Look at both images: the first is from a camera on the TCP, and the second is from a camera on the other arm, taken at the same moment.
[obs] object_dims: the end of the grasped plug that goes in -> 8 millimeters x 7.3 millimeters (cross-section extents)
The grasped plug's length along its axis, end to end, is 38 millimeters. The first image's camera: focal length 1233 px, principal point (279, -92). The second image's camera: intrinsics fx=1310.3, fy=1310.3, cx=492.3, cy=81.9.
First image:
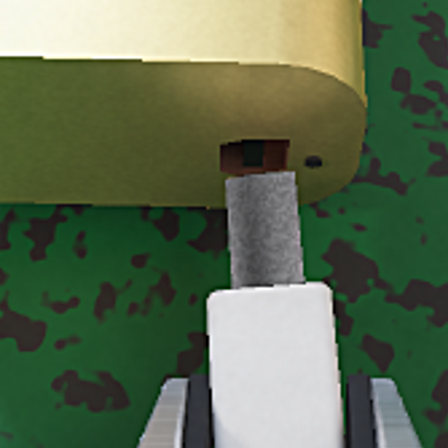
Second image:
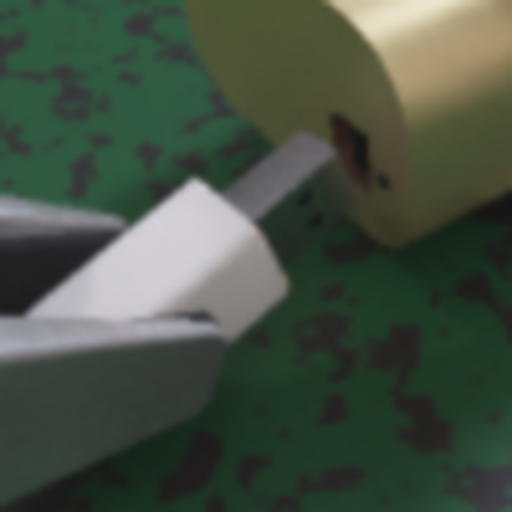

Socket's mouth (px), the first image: (253, 159)
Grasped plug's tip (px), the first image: (259, 182)
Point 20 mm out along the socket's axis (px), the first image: (250, 336)
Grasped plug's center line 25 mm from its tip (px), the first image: (278, 431)
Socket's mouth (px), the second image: (350, 149)
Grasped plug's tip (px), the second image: (330, 161)
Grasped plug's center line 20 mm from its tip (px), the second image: (181, 285)
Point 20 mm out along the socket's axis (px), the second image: (184, 228)
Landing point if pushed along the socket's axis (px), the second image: (354, 149)
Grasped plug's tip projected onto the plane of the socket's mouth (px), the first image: (260, 157)
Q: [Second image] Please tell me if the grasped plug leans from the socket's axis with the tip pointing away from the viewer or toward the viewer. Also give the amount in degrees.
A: Toward, 6 deg
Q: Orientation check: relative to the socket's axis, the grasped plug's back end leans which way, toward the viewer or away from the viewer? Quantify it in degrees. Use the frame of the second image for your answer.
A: Away, 6 deg
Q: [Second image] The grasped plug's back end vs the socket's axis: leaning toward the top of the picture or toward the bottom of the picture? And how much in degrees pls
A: Down, 14 deg
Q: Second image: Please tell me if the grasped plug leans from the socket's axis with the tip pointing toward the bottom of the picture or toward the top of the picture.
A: Up
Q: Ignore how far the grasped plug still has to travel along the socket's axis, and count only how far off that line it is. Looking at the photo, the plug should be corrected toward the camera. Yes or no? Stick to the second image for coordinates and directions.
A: No
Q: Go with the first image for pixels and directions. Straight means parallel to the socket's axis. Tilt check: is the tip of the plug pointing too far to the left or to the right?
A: left
